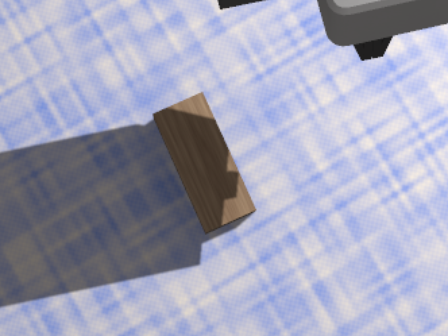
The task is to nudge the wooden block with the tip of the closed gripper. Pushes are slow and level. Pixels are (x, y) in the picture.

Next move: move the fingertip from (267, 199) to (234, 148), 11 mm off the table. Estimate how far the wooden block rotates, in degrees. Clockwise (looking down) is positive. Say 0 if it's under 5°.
0
